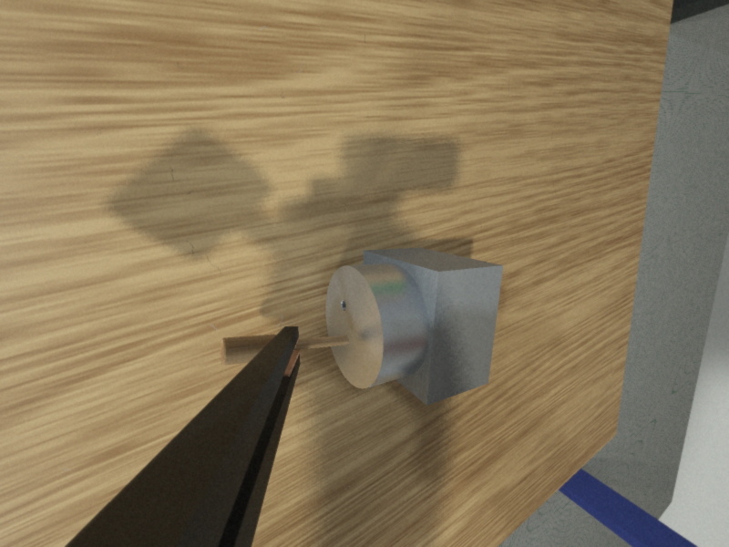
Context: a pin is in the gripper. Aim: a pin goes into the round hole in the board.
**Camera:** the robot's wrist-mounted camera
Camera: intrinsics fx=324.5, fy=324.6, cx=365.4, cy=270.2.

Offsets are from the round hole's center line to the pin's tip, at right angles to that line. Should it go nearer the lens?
No

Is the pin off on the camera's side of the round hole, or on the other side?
the camera's side

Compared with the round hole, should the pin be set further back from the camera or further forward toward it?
Further back

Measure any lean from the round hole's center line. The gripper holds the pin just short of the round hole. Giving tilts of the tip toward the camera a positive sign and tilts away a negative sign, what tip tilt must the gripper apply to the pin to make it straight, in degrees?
+4°

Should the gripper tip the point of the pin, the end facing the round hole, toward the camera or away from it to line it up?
Toward the camera

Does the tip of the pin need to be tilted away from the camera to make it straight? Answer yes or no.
no

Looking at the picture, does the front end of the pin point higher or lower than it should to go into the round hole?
lower

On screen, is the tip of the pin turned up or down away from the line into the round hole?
down

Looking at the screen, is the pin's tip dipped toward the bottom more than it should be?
Yes

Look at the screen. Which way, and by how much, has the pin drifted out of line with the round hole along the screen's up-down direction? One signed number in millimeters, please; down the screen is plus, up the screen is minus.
+17.8 mm
